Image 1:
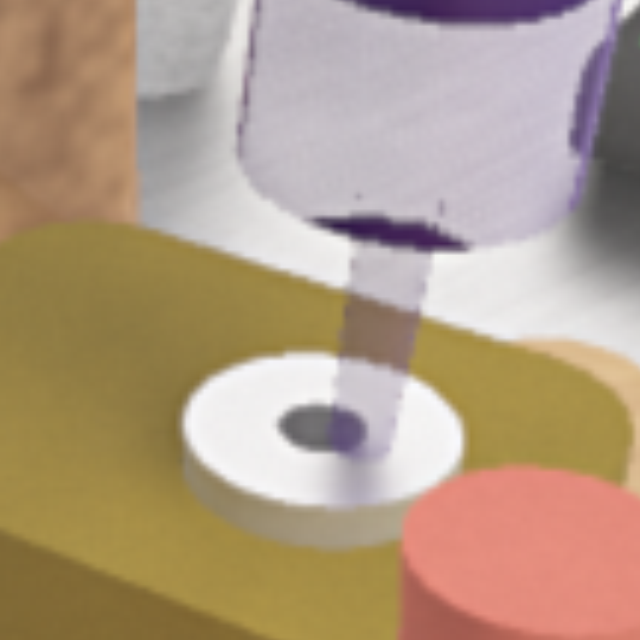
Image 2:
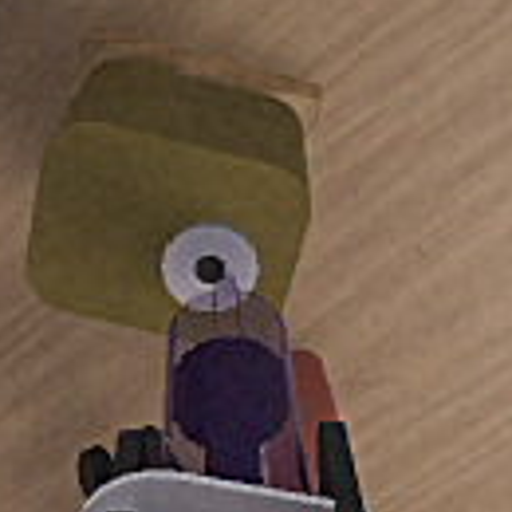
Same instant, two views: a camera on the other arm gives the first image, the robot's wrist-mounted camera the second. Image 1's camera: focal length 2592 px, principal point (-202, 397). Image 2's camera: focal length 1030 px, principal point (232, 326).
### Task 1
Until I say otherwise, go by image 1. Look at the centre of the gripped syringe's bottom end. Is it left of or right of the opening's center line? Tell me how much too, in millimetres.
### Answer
2.8 mm right
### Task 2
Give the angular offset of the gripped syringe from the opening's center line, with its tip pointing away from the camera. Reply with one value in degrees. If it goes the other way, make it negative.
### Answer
2
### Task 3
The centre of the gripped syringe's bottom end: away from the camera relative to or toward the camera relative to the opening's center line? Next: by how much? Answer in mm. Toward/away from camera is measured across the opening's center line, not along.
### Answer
2.9 mm toward
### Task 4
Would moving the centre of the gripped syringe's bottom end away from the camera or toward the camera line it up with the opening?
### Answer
Away
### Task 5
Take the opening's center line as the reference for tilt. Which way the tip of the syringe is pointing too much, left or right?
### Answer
It points too much to the left.
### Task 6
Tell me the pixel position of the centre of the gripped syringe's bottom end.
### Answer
(359, 443)
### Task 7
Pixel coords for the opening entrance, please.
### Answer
(322, 427)
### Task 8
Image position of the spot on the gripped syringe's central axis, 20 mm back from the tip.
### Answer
(398, 213)
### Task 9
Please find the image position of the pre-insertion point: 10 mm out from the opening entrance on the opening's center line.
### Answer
(333, 314)
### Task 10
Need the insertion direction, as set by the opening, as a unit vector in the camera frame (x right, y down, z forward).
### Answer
[0.03, 0.84, 0.55]
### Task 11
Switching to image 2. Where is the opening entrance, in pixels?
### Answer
(209, 269)
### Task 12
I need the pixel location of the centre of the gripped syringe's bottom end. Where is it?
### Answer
(225, 281)
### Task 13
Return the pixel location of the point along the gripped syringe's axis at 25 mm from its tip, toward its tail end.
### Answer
(227, 342)
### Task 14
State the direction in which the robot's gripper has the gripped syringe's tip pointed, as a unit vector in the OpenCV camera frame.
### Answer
[-0.03, -0.51, 0.86]
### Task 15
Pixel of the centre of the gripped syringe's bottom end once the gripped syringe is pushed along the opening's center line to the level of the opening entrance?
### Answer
(225, 279)
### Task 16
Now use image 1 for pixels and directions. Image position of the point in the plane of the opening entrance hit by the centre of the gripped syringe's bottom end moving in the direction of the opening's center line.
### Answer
(358, 453)
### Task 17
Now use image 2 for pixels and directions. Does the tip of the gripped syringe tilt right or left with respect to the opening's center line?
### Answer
Left
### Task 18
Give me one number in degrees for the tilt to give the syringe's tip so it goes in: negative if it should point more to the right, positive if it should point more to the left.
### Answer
-3°
